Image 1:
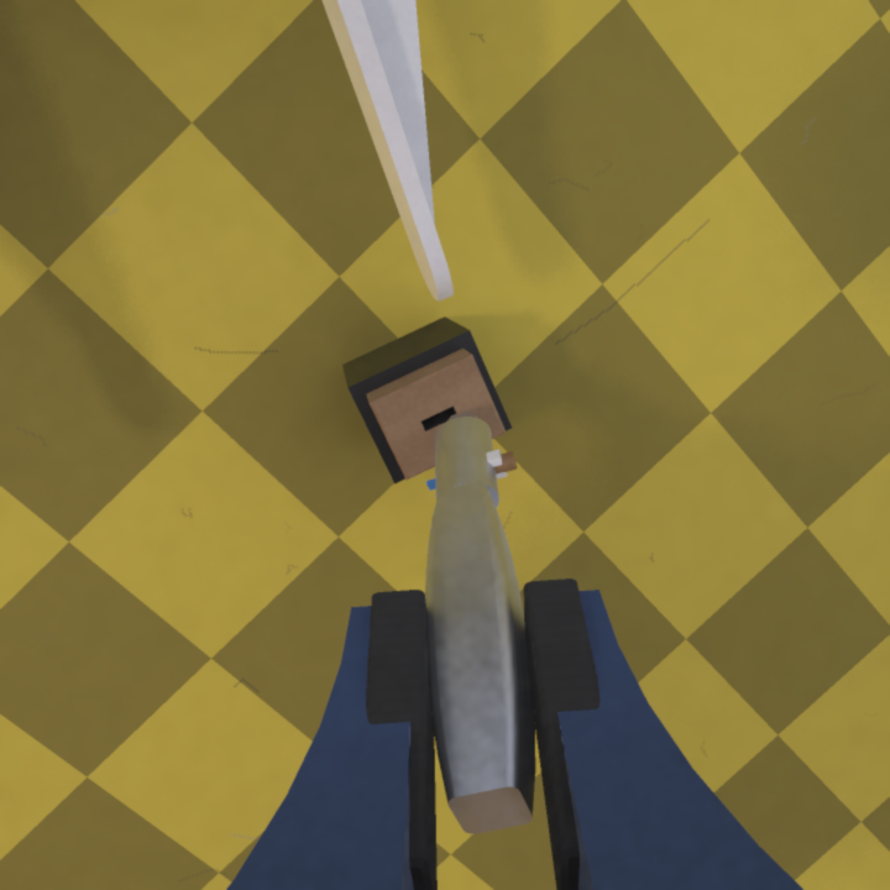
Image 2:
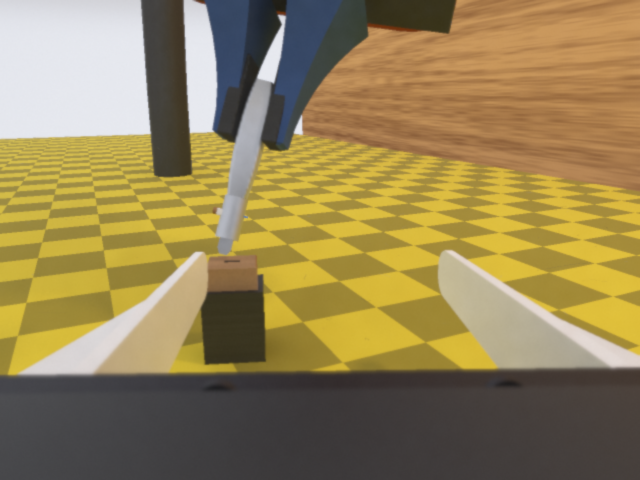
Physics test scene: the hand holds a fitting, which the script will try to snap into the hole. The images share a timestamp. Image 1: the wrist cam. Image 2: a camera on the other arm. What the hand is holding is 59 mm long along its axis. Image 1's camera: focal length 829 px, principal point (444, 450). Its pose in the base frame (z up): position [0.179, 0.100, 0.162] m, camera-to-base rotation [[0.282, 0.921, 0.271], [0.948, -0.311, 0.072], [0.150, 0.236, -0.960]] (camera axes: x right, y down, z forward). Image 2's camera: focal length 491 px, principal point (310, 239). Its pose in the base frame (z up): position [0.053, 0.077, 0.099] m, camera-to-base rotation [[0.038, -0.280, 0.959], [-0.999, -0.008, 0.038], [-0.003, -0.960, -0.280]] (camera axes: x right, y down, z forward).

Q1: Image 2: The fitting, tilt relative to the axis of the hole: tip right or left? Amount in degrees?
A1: Left, 17 deg
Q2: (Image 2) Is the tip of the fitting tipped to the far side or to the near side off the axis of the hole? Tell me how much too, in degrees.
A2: Near side, 17 deg
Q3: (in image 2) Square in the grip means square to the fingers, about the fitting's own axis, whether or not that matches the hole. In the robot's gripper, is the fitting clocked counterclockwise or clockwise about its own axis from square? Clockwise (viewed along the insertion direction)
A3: Counterclockwise
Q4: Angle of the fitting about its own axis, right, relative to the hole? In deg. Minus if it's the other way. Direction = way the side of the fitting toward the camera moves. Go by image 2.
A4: -4
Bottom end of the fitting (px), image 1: (460, 414)
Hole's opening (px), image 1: (439, 418)
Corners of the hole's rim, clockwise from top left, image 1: (421, 421), (453, 406), (457, 415), (425, 431)
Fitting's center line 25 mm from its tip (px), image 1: (469, 534)
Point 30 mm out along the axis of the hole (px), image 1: (479, 473)
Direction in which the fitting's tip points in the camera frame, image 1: [-0.03, -0.59, 0.80]
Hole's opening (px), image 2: (232, 261)
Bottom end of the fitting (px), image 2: (222, 254)
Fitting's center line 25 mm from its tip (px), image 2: (240, 181)
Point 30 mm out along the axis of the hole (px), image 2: (227, 170)
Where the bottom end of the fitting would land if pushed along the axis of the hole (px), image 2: (223, 261)
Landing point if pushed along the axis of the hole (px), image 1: (458, 411)
